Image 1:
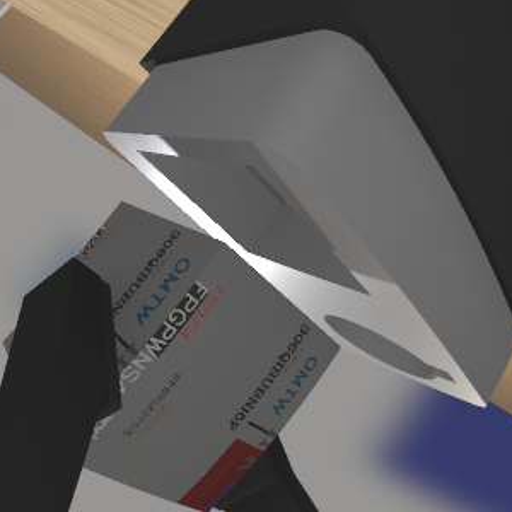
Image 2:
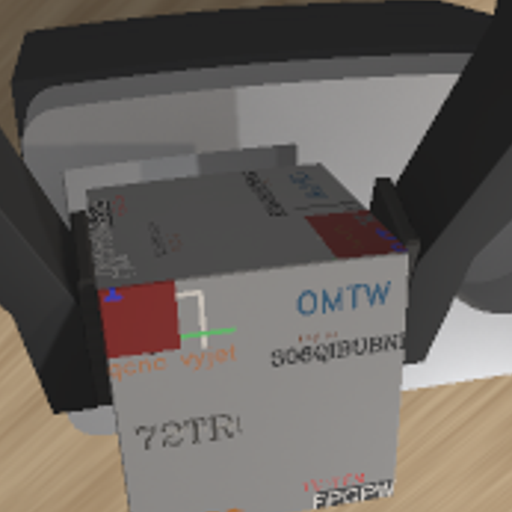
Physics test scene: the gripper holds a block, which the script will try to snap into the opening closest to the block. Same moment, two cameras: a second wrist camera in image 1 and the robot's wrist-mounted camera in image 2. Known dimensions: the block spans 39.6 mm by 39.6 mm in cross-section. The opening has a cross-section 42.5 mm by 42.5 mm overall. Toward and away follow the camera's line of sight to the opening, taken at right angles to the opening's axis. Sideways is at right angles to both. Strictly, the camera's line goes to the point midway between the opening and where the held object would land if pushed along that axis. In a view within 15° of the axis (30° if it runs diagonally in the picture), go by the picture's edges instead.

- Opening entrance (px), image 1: [249, 221]
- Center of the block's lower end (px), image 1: [227, 273]
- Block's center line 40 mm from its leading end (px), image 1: [100, 427]
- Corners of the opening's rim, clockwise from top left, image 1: [136, 150], [252, 166], [371, 296], [246, 251]
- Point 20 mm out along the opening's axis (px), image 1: [191, 301]
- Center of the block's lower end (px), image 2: [212, 282]
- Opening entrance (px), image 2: [189, 264]
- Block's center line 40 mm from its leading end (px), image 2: [262, 401]
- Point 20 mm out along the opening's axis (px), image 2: [207, 310]
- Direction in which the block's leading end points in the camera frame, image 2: [-0.14, -0.51, 0.85]
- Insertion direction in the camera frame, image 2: [-0.15, -0.51, 0.85]
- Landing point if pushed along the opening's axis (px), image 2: [202, 258]
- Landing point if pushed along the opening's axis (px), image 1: [258, 228]

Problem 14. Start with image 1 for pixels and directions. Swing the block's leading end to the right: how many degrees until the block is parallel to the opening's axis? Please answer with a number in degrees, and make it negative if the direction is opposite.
0

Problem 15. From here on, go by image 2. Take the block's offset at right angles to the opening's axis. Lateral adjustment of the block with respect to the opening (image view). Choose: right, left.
Left
